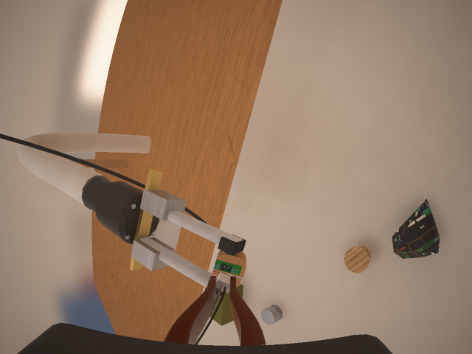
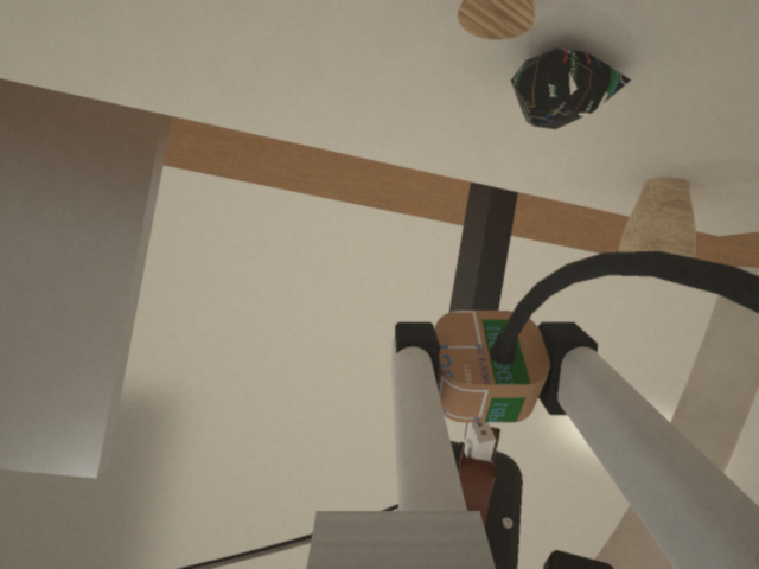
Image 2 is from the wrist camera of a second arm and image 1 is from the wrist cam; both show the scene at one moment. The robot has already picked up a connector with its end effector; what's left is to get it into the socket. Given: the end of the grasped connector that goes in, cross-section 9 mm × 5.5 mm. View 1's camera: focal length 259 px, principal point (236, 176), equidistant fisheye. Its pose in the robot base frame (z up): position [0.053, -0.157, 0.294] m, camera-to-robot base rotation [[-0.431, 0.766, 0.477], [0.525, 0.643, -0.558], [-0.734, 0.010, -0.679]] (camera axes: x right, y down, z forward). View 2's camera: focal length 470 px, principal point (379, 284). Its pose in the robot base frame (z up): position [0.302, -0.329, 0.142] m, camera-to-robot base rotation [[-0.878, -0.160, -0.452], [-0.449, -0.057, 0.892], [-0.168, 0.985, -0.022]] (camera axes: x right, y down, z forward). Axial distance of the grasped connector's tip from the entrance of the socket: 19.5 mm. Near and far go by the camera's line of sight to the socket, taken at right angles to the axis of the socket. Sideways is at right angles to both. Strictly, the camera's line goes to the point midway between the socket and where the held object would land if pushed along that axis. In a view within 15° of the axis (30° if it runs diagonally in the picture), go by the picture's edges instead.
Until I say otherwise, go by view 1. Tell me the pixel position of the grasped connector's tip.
(224, 277)
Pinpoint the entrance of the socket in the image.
(226, 267)
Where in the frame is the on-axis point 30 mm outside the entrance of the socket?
(223, 284)
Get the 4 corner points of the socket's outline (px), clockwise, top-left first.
(221, 262), (232, 266), (230, 272), (219, 269)
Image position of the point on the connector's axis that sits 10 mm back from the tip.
(223, 283)
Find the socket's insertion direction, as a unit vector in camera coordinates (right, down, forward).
[0.03, -0.05, 1.00]
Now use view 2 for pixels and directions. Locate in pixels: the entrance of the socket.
(491, 393)
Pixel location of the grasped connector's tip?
(481, 428)
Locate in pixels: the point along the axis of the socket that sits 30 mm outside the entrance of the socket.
(476, 444)
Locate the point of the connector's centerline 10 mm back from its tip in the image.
(478, 443)
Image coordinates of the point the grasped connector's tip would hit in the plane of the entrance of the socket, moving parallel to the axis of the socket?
(492, 393)
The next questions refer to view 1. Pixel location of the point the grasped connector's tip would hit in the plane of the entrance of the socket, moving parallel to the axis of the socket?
(226, 267)
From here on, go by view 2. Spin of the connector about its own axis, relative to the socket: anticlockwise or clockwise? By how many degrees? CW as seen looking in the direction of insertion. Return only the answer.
clockwise, 12.8 degrees
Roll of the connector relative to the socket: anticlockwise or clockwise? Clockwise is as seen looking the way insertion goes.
clockwise
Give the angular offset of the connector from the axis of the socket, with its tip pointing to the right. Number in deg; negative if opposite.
-2.4
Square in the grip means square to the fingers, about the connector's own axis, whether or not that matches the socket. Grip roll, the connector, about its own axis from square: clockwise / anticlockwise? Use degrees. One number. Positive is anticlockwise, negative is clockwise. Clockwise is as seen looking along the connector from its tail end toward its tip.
-28.3
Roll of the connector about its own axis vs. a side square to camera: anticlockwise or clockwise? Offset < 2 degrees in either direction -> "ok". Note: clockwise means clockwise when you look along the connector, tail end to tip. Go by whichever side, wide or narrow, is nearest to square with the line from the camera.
clockwise
